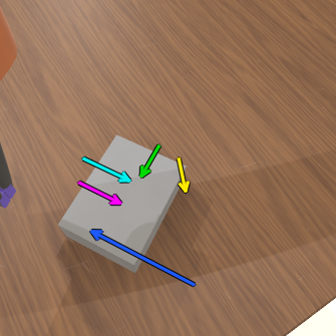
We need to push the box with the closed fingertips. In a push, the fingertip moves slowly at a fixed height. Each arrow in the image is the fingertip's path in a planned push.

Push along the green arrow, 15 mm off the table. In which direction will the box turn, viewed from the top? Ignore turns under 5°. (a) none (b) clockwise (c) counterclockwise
a
